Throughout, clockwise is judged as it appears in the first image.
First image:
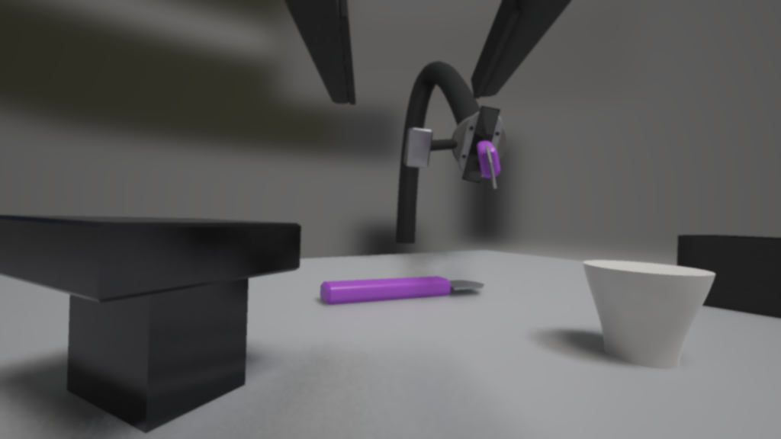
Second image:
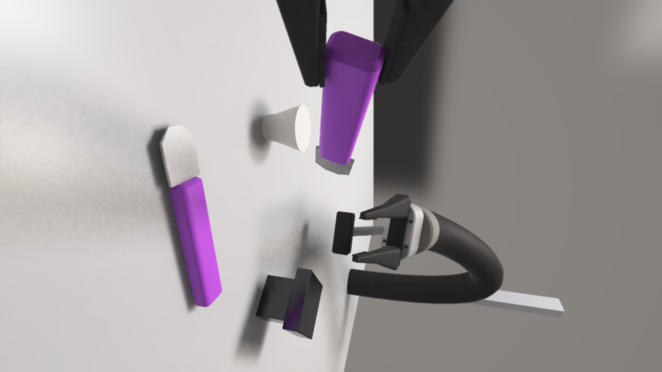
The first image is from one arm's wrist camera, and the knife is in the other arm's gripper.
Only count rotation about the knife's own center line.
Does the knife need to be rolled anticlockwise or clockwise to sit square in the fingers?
clockwise
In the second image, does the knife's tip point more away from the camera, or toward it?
away
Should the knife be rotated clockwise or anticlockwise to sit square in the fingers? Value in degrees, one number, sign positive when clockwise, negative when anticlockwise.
26
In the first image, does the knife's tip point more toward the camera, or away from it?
toward
